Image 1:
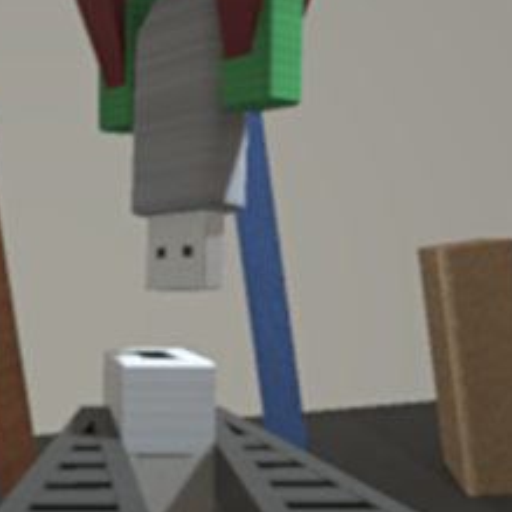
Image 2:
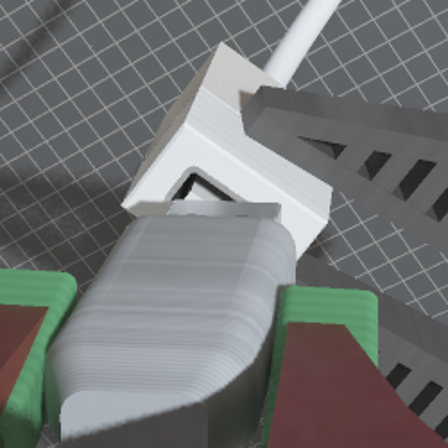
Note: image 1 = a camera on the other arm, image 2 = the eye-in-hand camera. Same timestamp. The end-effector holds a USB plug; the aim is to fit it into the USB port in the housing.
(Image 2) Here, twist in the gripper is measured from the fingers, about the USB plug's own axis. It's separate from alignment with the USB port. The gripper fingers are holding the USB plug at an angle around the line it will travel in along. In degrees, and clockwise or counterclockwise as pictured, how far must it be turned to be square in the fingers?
3 degrees, clockwise
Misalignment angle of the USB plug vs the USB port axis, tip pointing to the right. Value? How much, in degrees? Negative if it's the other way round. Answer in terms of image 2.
3
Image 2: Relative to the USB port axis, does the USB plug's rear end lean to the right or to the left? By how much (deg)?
3 degrees left
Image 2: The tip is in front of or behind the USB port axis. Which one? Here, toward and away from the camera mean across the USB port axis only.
in front
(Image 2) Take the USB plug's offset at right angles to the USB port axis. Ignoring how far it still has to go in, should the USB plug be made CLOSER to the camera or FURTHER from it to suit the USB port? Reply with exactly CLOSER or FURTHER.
FURTHER
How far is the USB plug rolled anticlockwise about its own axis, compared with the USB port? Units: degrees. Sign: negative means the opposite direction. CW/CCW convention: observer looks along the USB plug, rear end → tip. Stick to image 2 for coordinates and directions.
36
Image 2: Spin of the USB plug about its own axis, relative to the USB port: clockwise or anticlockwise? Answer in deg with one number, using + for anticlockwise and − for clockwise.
36
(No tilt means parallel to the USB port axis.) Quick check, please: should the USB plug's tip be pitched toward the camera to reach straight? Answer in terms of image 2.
Yes
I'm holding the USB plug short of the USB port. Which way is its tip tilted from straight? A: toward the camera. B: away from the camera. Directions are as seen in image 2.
B
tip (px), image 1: (182,289)
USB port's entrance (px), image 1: (155,355)
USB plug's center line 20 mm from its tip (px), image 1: (187,162)
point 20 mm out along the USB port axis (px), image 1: (157,226)
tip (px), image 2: (227,219)
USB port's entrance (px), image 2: (223,215)
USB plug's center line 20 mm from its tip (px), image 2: (195,292)
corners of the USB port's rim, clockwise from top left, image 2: (192,170), (278,229), (254,259), (169,201)
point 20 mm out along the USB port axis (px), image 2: (199,293)
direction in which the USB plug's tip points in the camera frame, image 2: [0.05, -0.20, 0.98]
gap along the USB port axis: 10.2 mm
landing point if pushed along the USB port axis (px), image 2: (238,184)
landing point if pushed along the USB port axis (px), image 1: (181,354)
